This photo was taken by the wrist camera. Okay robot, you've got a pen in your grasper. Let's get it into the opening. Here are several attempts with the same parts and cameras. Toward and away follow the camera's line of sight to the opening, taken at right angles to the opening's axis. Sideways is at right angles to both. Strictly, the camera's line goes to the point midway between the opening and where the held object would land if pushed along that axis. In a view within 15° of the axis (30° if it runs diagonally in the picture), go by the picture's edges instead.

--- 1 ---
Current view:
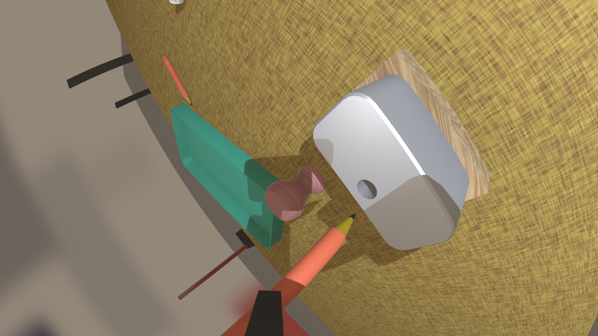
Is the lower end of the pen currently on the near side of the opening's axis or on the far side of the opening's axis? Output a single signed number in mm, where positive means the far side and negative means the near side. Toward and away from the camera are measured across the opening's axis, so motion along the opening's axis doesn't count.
+6.9
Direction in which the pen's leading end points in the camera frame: [0.65, -0.51, 0.57]

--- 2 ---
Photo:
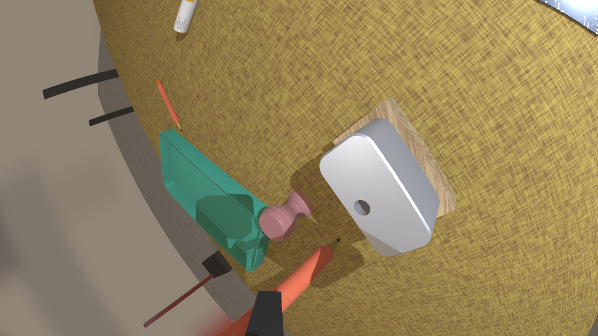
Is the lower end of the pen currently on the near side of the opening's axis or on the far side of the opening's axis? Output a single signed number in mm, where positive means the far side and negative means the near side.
+2.3
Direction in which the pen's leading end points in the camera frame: [0.56, -0.24, 0.79]

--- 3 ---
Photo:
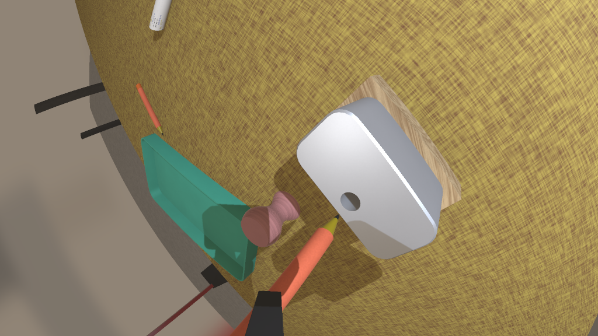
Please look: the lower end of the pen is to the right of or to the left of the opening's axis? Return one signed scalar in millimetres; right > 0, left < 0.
-0.5
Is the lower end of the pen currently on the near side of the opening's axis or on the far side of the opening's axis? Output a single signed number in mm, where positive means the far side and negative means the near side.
+5.3
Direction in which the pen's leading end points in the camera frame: [0.53, -0.48, 0.70]

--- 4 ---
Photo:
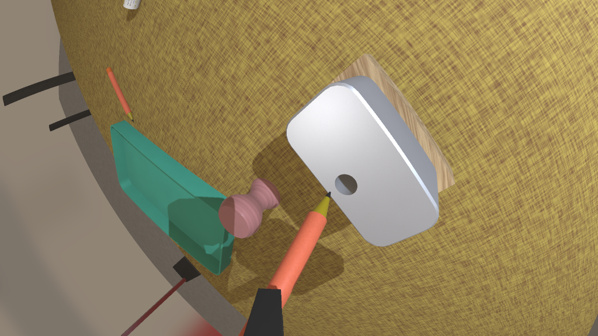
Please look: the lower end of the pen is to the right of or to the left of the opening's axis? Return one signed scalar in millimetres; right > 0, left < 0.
-4.4
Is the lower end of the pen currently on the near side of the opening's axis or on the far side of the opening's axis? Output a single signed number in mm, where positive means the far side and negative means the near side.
+5.6
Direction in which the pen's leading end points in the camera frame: [0.43, -0.68, 0.60]

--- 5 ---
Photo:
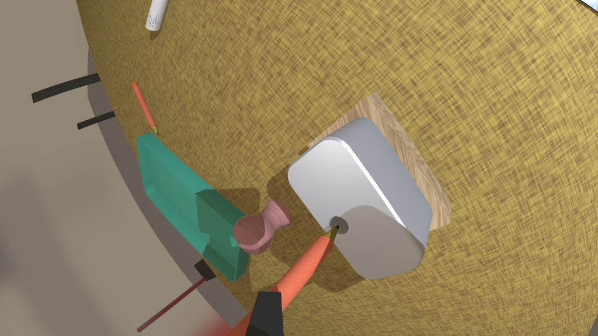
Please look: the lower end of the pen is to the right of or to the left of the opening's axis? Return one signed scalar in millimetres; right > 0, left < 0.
0.0
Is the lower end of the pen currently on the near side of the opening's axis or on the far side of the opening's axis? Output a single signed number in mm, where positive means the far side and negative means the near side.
0.0
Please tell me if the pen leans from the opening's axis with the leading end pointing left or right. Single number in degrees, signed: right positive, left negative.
0
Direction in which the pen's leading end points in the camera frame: [0.54, -0.38, 0.75]

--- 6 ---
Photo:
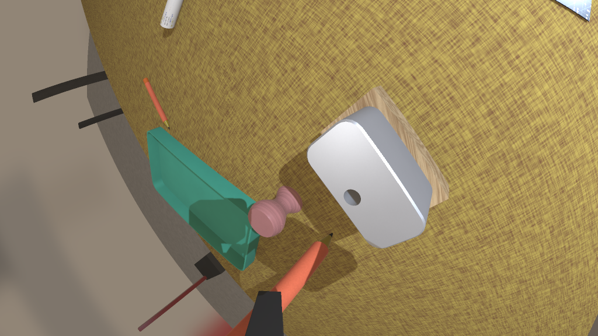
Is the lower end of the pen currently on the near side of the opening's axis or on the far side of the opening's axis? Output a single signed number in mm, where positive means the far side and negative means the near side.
+7.9
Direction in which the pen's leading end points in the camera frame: [0.49, -0.29, 0.82]

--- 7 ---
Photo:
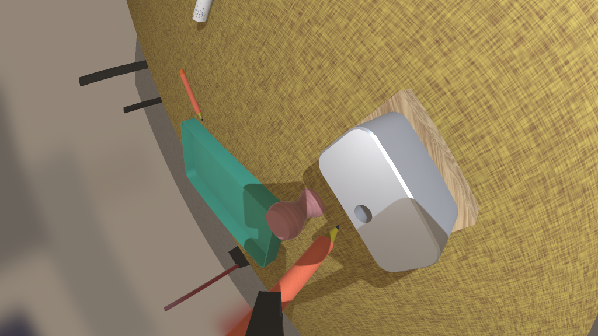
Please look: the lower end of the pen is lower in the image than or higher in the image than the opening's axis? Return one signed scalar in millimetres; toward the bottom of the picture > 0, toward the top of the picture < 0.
-4.1
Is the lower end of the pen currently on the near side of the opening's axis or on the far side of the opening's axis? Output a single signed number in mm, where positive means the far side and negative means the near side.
+6.1
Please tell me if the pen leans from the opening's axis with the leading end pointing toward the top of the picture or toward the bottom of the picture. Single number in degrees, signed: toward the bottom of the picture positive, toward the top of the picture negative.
-9
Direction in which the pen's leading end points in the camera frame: [0.54, -0.38, 0.75]

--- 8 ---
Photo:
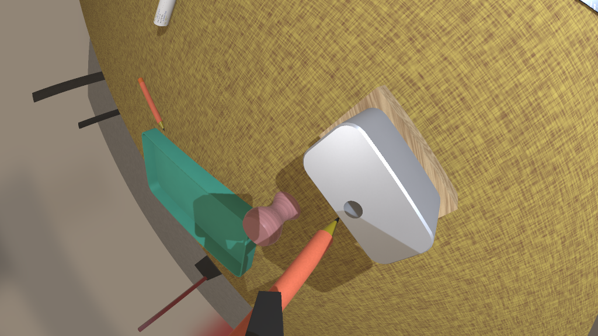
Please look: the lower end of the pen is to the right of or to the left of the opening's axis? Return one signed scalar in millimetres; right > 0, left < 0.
-3.5
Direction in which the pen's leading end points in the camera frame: [0.53, -0.45, 0.72]
